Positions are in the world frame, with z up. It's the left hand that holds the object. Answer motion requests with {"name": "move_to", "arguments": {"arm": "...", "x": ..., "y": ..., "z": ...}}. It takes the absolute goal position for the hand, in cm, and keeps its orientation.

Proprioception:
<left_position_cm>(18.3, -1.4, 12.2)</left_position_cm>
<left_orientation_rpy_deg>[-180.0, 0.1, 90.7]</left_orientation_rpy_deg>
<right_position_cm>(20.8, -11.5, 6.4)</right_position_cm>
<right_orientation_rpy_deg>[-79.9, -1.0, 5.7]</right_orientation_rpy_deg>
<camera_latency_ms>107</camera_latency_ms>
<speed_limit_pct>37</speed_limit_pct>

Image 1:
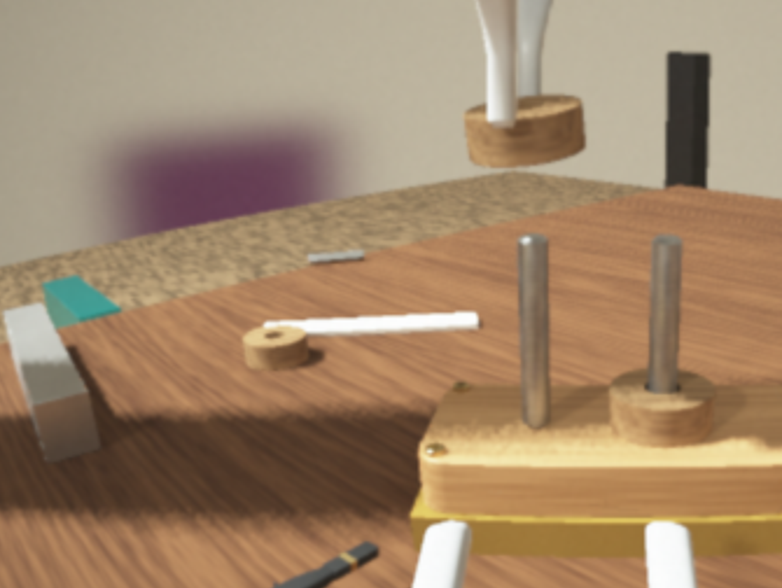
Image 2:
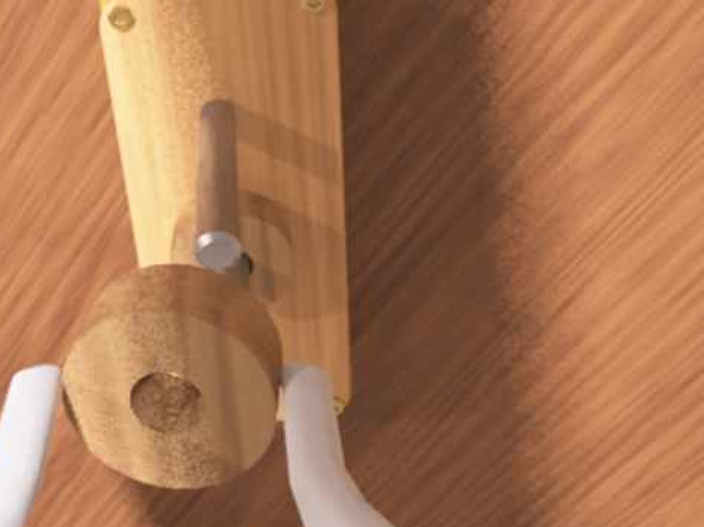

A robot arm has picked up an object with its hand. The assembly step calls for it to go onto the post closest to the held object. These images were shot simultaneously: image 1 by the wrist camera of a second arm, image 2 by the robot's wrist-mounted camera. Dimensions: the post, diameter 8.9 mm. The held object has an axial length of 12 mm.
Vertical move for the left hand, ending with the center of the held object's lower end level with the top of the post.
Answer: {"name": "move_to", "arguments": {"arm": "left", "x": 18.3, "y": -1.4, "z": 9.7}}
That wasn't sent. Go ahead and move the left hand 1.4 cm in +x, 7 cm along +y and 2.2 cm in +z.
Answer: {"name": "move_to", "arguments": {"arm": "left", "x": 19.7, "y": 5.6, "z": 14.4}}
